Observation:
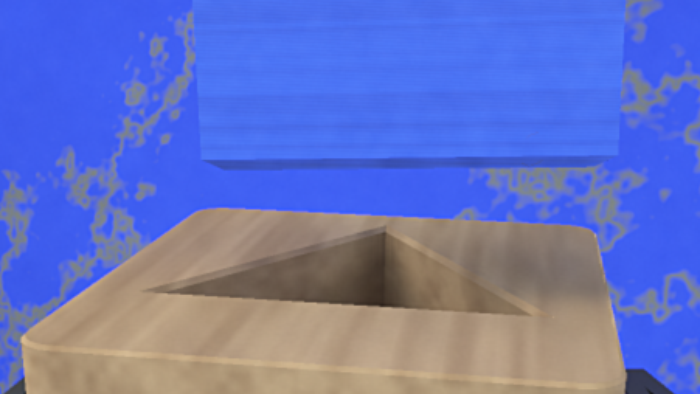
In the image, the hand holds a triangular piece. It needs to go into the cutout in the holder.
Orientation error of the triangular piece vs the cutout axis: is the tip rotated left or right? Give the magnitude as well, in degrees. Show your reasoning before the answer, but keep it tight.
Tip at [412, 160]
10 mm back along its center line: [412, 63]
If it were straight, that would be at [416, 63]
The difference has a component of 3.7 px left
At about 9.53 px/mm, that's 3.7 / 9.53 = 0.4 mm
Its back end leans asin(0.4 / 10) = 2° that way, so its tip points right
Final answer: right, 2°
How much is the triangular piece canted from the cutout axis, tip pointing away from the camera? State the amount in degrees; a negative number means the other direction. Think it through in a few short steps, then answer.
If it were straight, the triangular piece would be seen about 81° from end-on
It's seen about 85° from end-on
Its back end leans 85 - 81 = 4° farther from the camera, so its tip points closer to the camera
Final answer: -4
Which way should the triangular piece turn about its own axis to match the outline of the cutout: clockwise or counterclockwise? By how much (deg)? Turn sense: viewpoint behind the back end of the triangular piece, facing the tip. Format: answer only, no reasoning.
clockwise, 2°
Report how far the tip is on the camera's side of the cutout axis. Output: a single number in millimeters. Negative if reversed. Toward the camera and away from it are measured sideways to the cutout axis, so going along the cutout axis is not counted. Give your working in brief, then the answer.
Tip at [412, 160], cutout at [358, 272]
Gap along the axis ≈ 13.0 mm
Pushed straight in, it lands at [408, 276]
Its miss has a component of 2.1 px closer to the camera
Scale that way ≈ 2.34 px/mm
Offset = 2.1 / 2.34 = 0.9 mm
Final answer: +0.9
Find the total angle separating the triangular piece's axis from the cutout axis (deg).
5°
